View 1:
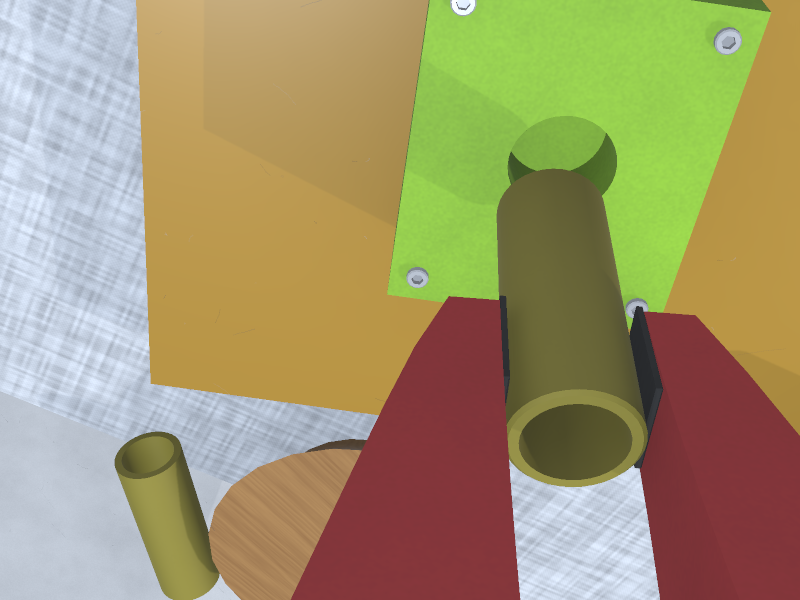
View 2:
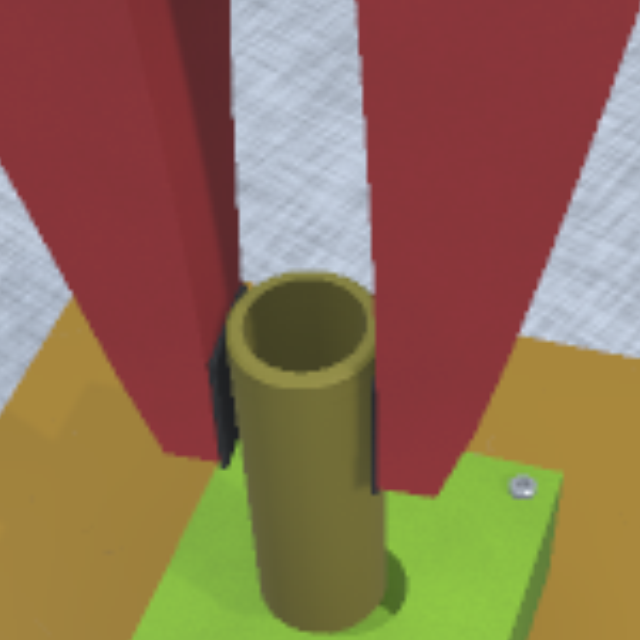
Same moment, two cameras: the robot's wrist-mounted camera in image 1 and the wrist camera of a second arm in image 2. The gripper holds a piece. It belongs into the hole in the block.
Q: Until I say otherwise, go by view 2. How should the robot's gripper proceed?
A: Tilt the piece's rear end 4° away from the viewer, pivoting on its tip. Shift the piece 3.3 mm to the right and 5.0 mm away from the viewer. Then guide it straight in.
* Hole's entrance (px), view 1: (562, 166)
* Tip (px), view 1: (550, 214)
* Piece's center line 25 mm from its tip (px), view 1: (560, 303)
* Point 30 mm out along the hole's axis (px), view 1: (576, 254)
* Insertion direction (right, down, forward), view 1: [0.06, -0.58, 0.81]
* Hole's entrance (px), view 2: (344, 585)
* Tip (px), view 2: (322, 579)
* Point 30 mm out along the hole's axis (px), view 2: (341, 453)
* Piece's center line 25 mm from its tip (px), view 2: (315, 476)
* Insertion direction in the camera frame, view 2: [0.06, 0.56, 0.83]
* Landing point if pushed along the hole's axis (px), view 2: (324, 611)
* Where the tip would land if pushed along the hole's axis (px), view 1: (547, 193)
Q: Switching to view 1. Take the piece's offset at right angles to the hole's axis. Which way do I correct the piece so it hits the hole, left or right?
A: right
